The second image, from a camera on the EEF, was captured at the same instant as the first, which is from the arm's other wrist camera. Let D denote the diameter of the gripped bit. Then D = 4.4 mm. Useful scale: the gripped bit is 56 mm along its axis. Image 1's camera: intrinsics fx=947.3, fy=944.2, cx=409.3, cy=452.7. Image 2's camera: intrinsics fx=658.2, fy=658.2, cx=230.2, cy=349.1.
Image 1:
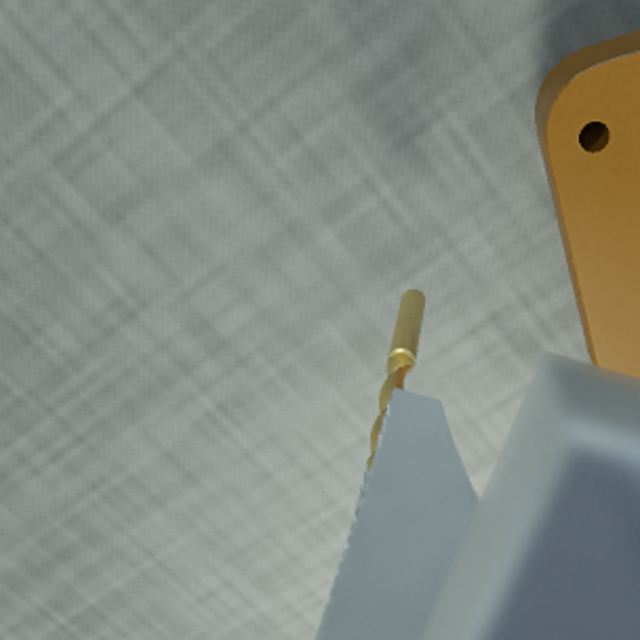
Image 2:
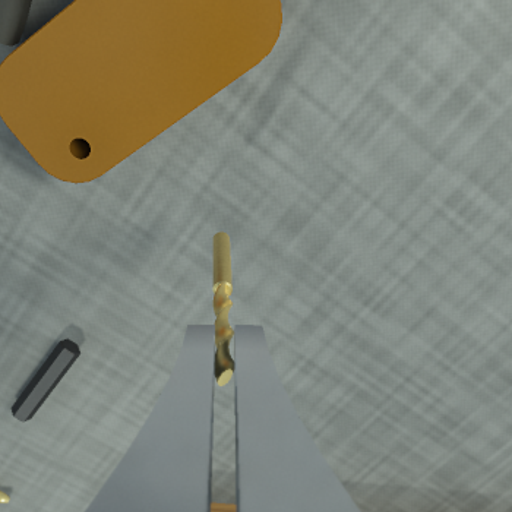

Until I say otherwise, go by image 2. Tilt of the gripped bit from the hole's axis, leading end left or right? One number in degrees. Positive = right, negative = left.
-2.7

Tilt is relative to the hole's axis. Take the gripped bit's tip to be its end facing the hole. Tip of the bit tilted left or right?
Left

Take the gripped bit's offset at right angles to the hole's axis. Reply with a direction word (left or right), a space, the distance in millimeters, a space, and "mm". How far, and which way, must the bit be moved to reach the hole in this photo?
left 39.2 mm

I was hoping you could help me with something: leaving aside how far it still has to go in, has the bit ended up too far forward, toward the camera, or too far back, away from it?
back

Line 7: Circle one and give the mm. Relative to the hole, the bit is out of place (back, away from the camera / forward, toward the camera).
Back, away from the camera, 8.3 mm

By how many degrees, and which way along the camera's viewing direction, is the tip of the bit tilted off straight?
3.8° toward the camera

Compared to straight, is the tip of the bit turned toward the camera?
Yes
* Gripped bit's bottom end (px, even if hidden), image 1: x=413, y=299
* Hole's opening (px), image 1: x=594, y=137
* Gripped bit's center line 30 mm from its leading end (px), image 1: x=398, y=376
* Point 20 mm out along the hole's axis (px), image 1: x=617, y=169
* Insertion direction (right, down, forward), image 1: [0.00, -0.52, 0.85]
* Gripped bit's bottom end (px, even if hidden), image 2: x=221, y=238
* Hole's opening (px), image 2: x=80, y=148
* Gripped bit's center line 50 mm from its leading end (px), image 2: x=224, y=358
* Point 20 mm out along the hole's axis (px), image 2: x=62, y=173
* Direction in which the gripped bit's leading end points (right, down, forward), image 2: [-0.02, -0.59, 0.81]
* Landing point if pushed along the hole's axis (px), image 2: x=221, y=230
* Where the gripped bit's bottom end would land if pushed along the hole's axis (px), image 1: x=413, y=287

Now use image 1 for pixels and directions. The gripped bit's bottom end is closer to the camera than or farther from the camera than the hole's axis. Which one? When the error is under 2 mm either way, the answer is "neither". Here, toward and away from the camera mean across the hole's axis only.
Farther

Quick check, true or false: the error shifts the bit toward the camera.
False

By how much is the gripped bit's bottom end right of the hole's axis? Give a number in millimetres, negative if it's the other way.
-36.6
